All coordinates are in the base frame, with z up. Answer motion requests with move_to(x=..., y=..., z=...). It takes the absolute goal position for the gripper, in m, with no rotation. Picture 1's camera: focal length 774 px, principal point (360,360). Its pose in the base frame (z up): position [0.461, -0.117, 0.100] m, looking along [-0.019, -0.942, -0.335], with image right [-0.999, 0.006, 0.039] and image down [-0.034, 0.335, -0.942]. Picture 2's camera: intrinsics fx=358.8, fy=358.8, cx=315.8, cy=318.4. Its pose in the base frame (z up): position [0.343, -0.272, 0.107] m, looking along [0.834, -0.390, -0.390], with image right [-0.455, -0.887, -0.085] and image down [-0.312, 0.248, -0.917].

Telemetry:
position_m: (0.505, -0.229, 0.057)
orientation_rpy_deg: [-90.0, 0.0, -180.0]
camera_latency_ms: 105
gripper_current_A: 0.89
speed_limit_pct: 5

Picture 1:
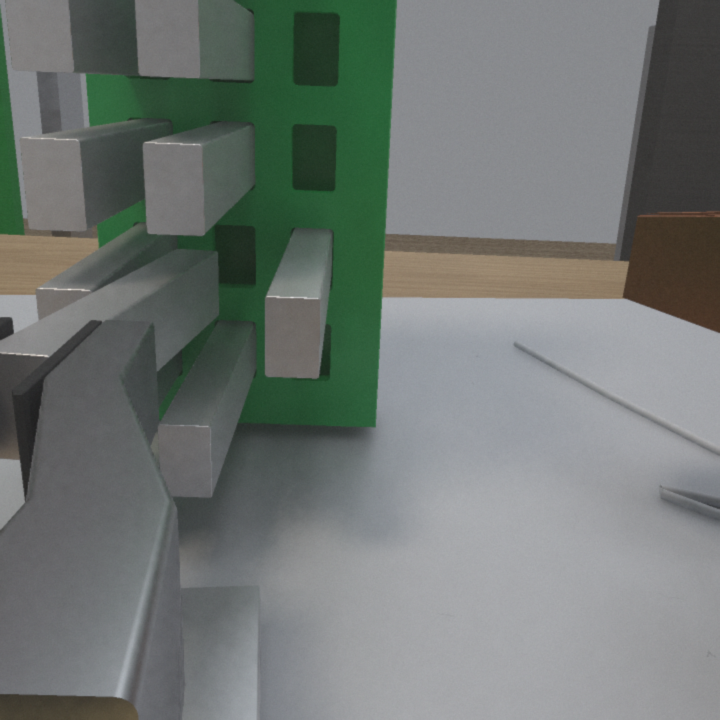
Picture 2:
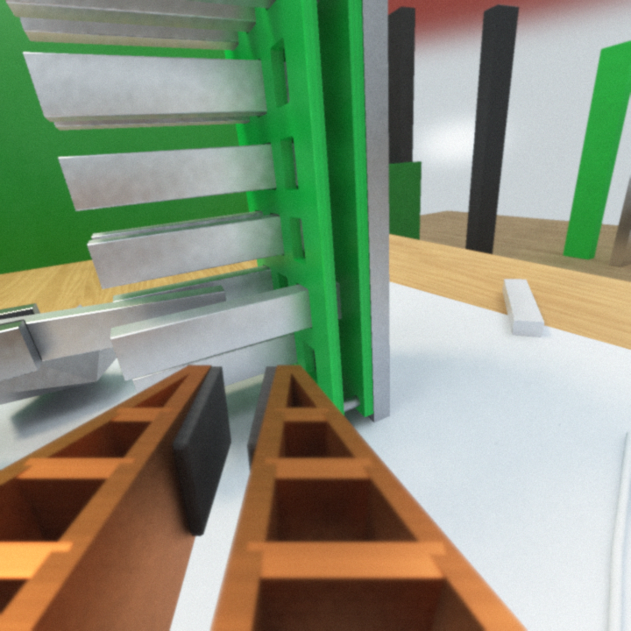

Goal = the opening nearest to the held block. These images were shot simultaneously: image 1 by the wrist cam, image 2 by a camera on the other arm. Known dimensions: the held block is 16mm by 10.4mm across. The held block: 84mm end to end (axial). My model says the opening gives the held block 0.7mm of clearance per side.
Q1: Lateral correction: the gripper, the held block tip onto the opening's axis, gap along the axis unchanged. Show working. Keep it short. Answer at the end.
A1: Now at (0.505, -0.229, 0.057)
Move by (-0.005, 0.000, 0.001)
x: 0.505 - 0.005 = 0.500
y: -0.229 + 0.000 = -0.229
z: 0.057 + 0.001 = 0.058
Answer: move_to(x=0.500, y=-0.229, z=0.058)
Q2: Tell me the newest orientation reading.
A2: [-90.0, 0.0, -180.0]
